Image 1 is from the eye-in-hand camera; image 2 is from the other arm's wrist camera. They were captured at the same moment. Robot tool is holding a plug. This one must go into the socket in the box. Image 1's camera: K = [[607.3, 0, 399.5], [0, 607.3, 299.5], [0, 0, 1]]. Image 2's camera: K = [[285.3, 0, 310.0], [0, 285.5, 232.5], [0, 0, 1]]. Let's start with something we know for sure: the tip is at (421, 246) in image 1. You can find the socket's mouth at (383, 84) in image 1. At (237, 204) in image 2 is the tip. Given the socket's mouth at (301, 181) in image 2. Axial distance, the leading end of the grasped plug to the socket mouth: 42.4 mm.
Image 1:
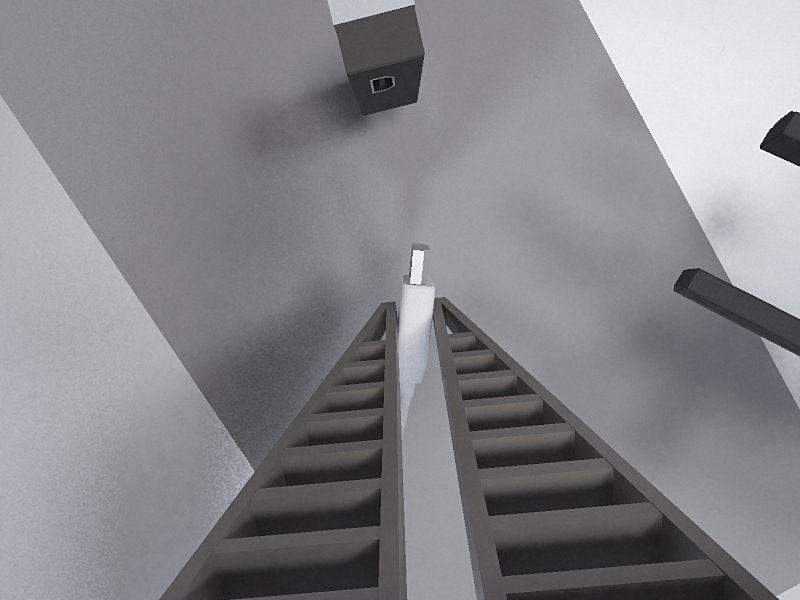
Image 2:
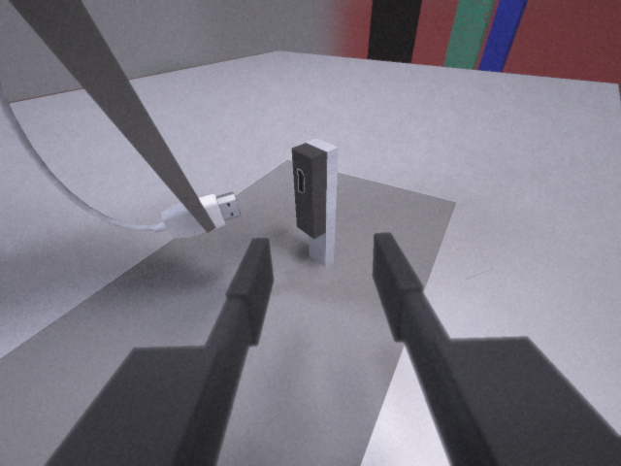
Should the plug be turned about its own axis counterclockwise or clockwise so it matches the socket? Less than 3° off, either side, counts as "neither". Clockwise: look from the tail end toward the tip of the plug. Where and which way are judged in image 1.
neither
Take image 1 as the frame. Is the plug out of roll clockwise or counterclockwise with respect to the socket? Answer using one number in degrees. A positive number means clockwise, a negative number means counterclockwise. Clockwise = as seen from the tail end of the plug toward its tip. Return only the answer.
0
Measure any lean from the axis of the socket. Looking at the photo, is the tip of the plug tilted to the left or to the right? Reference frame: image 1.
To the right.
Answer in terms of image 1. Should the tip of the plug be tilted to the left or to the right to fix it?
The tip should be tilted to the left.
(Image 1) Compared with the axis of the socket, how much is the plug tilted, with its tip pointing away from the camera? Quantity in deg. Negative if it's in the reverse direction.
-4
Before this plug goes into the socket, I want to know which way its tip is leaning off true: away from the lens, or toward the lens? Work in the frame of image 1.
Toward the lens
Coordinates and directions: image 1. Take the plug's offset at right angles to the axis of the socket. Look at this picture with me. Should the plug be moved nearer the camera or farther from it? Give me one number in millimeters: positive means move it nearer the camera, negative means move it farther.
-3.3 mm
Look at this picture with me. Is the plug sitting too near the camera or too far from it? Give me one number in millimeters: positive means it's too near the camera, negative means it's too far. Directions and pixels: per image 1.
+3.3 mm
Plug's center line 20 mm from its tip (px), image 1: (414, 321)
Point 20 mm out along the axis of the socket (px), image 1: (401, 161)
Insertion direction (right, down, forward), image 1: [-0.23, -0.96, -0.13]
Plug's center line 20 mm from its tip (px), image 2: (198, 216)
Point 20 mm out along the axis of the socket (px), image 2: (273, 194)
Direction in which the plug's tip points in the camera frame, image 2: [0.92, -0.31, 0.24]
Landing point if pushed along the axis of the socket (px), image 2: (300, 176)
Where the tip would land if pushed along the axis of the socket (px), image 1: (382, 81)
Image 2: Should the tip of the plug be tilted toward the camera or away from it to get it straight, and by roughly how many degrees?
Away from the camera, 18°
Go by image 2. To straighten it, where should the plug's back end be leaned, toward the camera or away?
It should be leaned toward the camera.
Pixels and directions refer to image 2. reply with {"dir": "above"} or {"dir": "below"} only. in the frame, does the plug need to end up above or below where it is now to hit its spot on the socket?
{"dir": "below"}
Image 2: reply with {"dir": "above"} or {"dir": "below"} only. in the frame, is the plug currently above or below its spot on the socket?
{"dir": "above"}
